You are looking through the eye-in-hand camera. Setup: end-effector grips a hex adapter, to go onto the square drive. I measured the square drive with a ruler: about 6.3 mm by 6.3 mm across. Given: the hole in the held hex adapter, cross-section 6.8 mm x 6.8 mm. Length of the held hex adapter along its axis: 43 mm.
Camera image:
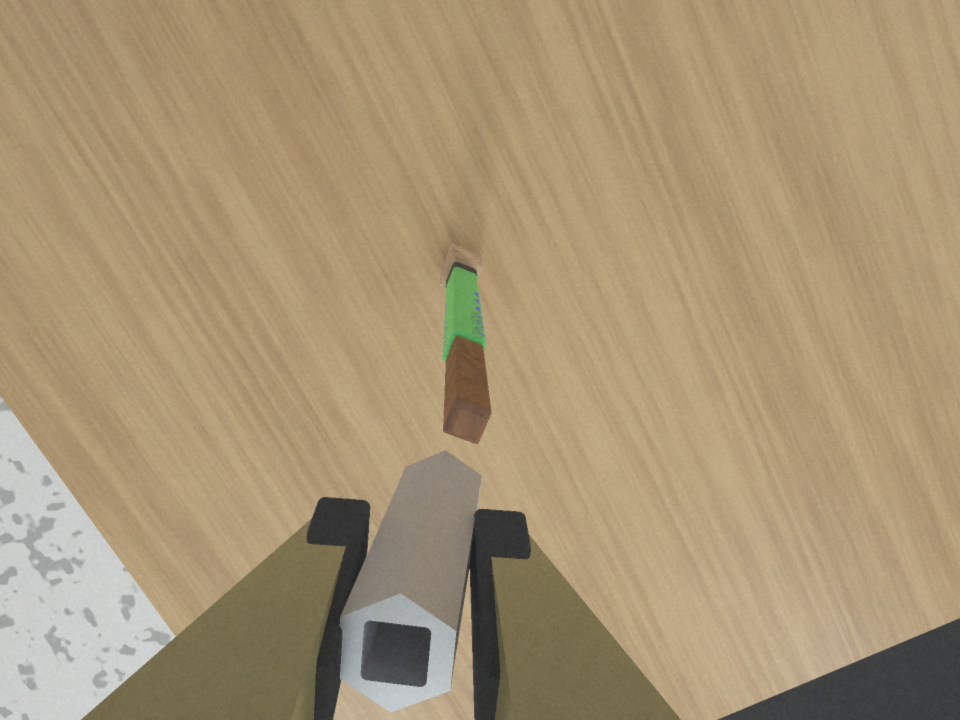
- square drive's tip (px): [467, 424]
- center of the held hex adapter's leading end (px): [441, 490]
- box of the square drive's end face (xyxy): [446, 404, 488, 443]
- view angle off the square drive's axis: 22°
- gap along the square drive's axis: 10 mm
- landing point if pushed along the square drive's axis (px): [442, 464]
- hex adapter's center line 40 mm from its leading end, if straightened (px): [435, 662]
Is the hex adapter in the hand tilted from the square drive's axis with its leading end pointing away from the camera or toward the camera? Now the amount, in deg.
away, 4°
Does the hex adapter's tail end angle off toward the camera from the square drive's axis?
yes
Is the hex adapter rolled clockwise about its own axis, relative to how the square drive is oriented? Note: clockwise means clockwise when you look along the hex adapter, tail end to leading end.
no
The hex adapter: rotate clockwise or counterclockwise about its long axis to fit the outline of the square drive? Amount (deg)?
clockwise, 16°
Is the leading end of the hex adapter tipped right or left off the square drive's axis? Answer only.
right
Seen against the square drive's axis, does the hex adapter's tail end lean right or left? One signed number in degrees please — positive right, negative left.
-5
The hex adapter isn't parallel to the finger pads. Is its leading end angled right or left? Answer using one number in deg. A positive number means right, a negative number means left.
6
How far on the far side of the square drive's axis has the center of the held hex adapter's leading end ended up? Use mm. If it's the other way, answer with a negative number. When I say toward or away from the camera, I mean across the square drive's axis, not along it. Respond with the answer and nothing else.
7
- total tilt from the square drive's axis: 7°
